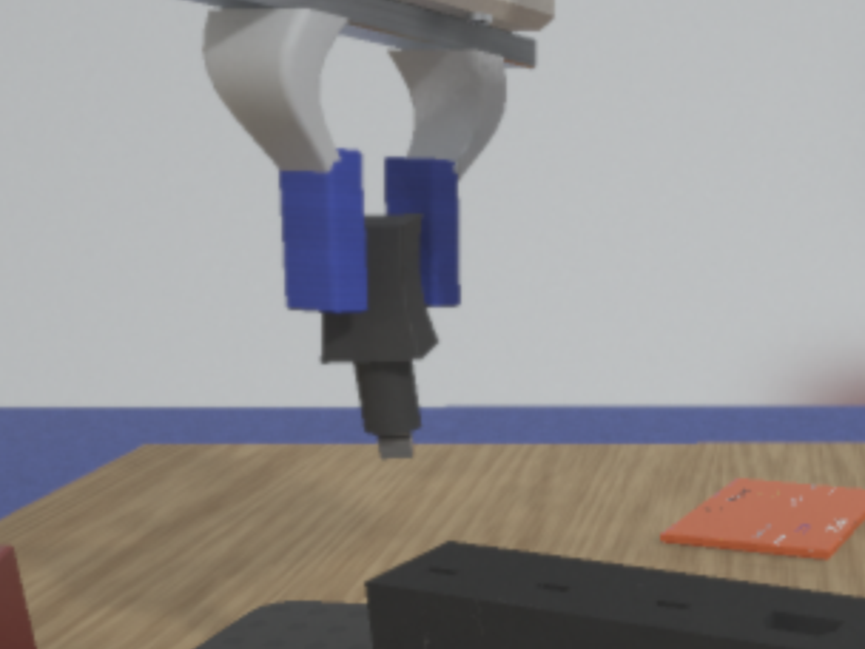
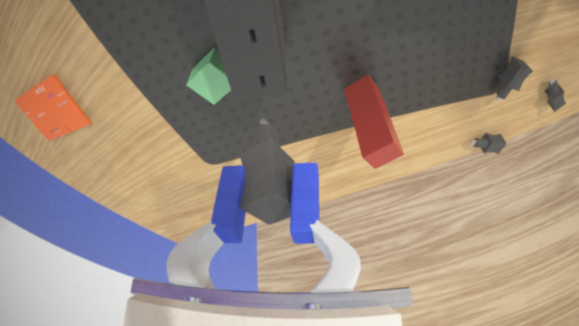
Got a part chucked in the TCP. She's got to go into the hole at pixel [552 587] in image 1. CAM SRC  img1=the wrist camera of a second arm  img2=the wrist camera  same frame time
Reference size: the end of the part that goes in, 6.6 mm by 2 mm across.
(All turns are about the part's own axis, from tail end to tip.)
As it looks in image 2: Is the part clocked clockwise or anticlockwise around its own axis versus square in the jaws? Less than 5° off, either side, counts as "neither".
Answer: anticlockwise
